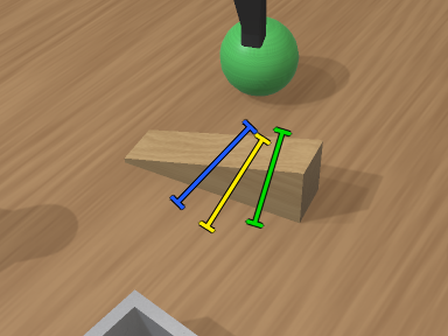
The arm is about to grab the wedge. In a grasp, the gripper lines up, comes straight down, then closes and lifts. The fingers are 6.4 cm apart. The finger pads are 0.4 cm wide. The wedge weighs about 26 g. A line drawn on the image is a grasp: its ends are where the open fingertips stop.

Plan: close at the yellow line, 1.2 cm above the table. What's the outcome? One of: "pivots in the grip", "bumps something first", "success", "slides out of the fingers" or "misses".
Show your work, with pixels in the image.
Open fingertips: (206, 226) and (262, 139)
Way in: clear.
The fingers overlap it by 1.1 cm from their tips.
Width at the pads: 2.3 cm
Once gripped, the pads press on it head-on.
Weight: about 26 g
Center of mass: (244, 168), 0.1 cm horizontally from the middle of where it's gripped
The pads can hold that.
Answer: success
